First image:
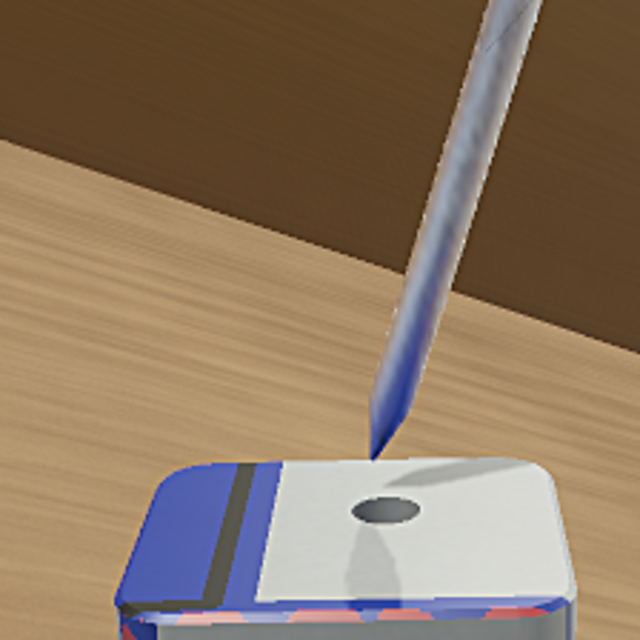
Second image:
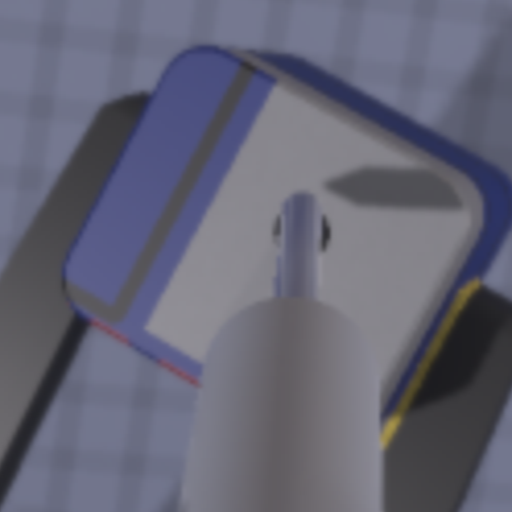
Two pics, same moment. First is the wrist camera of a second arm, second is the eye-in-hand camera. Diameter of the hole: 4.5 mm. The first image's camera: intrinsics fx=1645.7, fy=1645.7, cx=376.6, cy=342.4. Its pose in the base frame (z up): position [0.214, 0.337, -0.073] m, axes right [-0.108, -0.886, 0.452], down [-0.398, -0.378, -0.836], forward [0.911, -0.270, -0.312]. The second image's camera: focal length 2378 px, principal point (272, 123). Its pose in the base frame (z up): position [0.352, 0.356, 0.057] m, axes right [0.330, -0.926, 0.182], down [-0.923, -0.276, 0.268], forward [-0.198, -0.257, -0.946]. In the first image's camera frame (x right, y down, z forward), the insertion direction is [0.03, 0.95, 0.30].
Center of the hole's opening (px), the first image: (386, 510)
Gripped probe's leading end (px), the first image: (372, 459)
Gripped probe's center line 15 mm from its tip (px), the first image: (434, 259)
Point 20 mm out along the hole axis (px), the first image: (377, 212)
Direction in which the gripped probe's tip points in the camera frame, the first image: [-0.26, 0.87, 0.41]
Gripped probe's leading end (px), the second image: (303, 193)
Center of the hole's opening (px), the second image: (301, 232)
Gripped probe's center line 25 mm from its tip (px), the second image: (295, 300)
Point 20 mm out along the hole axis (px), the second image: (237, 246)
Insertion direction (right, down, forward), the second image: [0.24, 0.00, 0.97]
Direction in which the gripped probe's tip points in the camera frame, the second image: [0.03, -0.26, 0.97]
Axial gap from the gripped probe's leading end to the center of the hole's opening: 2 mm
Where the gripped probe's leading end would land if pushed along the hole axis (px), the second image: (310, 192)
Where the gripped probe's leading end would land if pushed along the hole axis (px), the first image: (373, 492)
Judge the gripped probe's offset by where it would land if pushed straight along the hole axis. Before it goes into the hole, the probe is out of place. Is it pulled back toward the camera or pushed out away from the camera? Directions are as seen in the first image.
Pushed out
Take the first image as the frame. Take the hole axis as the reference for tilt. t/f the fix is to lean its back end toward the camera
false
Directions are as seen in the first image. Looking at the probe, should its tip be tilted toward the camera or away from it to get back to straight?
toward
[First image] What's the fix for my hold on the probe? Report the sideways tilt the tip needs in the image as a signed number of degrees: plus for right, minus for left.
17°
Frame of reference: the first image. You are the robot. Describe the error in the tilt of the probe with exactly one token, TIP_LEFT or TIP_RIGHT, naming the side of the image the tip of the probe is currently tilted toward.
TIP_LEFT
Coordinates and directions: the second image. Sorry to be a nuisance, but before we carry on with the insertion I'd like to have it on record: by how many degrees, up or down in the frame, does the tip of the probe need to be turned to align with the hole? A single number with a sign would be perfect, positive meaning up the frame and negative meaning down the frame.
-15°
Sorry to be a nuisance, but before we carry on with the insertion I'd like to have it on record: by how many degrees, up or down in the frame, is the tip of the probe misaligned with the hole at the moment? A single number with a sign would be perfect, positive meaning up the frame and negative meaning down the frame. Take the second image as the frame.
+15°
